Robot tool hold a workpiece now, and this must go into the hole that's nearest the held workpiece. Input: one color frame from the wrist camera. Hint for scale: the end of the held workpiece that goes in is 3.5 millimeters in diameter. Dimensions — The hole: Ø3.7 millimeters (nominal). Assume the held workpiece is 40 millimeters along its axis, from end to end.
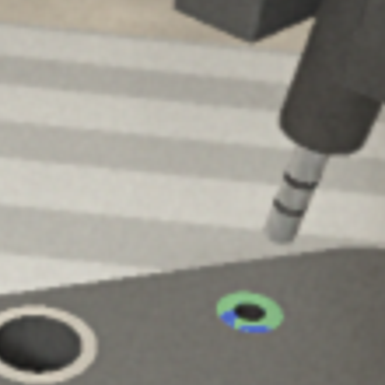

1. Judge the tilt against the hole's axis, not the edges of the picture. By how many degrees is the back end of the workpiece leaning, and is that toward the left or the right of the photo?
8°, toward the right.
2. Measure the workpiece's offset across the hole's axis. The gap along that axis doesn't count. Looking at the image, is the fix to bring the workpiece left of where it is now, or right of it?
The fix is to bring it left.
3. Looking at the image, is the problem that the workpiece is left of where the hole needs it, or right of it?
It's right of it.
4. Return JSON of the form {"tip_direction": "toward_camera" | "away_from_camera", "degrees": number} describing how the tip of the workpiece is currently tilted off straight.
{"tip_direction": "away_from_camera", "degrees": 5}
